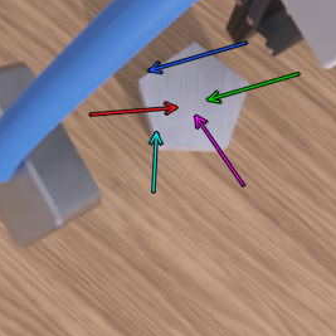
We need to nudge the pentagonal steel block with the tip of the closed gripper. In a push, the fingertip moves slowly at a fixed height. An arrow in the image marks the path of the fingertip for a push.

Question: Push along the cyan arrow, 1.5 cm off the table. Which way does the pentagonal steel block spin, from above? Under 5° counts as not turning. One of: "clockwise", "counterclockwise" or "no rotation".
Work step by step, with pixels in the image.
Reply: The push goes from (153, 191) to (156, 133).
In the image, it goes mostly up.
The center of mass is at (190, 104).
The push's line passes left of the center of mass.
Pushing up, left of the center of mass, turns it clockwise.
Answer: clockwise
